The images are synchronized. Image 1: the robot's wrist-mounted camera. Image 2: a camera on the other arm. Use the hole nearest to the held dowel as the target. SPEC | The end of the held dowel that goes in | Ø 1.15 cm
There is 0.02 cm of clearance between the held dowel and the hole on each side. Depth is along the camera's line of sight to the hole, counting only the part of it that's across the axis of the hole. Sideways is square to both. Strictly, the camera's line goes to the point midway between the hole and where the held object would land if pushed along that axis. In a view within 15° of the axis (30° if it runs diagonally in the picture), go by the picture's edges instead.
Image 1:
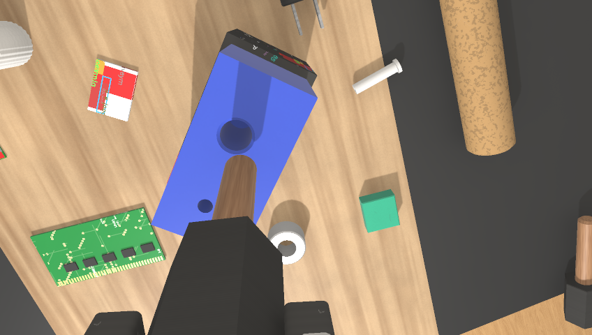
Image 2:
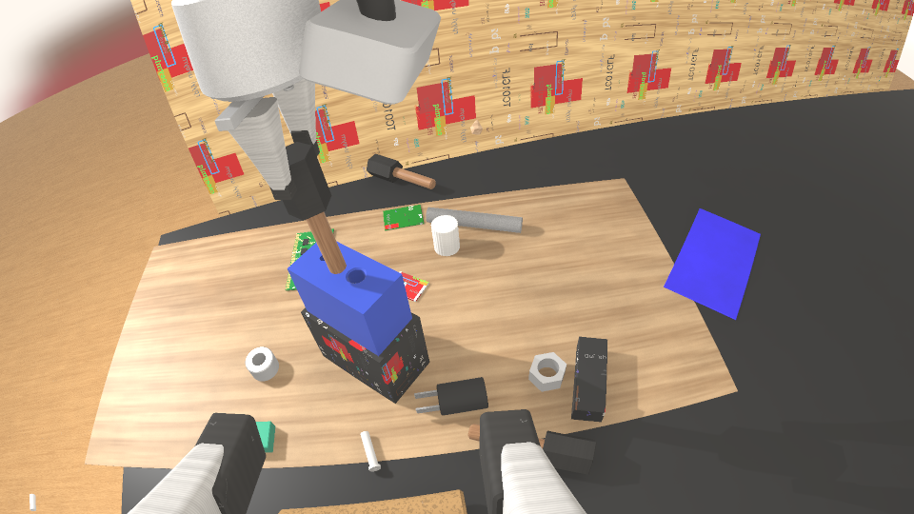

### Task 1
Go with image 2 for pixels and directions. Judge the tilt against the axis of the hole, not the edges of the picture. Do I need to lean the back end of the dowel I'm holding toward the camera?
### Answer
Yes.
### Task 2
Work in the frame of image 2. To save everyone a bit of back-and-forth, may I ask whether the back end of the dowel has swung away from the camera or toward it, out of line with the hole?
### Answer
Away
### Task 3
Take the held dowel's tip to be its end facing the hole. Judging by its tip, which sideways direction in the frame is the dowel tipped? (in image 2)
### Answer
Right
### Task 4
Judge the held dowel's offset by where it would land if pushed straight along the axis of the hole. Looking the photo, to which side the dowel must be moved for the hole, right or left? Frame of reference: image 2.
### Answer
Right
